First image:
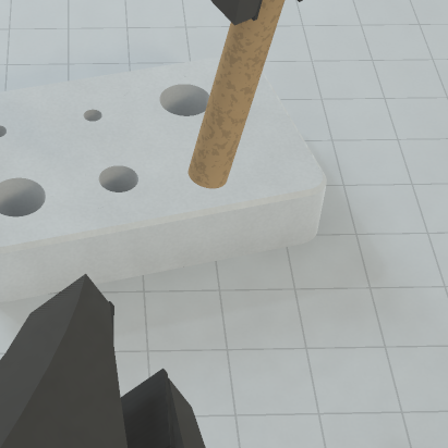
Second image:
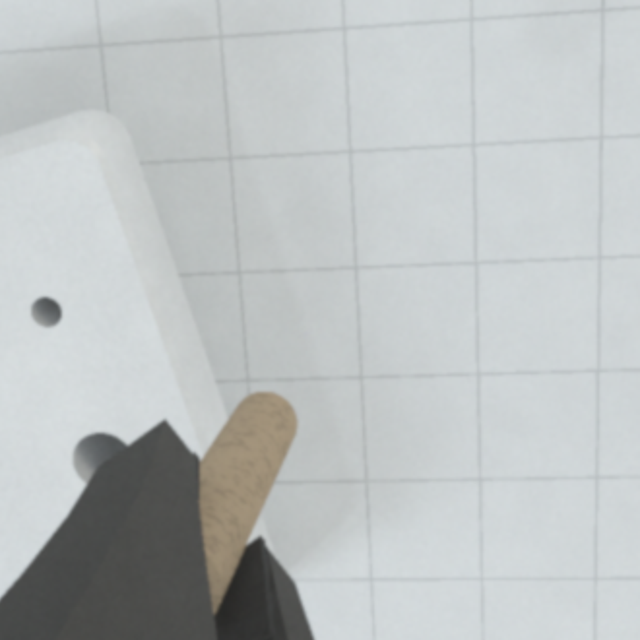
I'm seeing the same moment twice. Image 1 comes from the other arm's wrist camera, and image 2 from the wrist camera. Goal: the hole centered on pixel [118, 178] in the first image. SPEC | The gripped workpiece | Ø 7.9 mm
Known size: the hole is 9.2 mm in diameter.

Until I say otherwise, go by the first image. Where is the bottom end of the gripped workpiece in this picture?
(207, 175)
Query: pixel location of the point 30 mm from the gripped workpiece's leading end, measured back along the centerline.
(245, 50)
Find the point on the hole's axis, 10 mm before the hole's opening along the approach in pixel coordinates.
(119, 146)
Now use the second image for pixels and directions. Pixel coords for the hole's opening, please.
(103, 461)
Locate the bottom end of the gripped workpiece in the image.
(265, 423)
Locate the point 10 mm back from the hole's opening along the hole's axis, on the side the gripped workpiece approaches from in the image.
(88, 491)
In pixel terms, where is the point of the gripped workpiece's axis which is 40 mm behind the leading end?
(207, 525)
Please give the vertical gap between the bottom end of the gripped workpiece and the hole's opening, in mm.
26 mm
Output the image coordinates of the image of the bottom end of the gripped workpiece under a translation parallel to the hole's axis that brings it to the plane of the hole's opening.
(283, 349)
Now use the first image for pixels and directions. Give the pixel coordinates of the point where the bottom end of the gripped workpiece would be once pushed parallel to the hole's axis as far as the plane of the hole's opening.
(199, 264)
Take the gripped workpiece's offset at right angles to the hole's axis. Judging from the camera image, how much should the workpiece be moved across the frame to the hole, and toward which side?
19 mm toward the left
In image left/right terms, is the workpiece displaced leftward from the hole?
No
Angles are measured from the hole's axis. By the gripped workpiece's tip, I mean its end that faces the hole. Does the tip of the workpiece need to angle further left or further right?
Further right
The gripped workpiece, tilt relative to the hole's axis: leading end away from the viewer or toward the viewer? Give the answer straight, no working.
Toward
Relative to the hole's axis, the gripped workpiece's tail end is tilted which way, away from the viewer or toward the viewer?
Away
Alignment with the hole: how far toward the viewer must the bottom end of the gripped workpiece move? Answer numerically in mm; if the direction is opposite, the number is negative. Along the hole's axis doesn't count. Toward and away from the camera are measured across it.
-26
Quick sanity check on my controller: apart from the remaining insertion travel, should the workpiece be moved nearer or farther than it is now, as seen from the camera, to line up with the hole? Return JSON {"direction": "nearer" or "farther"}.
{"direction": "farther"}
